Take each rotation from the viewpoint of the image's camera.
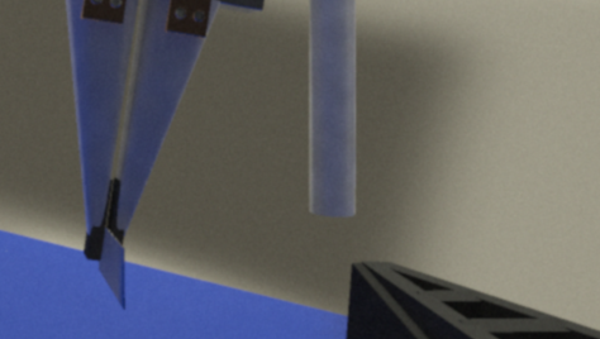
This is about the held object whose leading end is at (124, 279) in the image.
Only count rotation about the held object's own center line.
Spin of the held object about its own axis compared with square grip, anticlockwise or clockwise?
anticlockwise

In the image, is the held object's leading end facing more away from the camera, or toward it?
toward
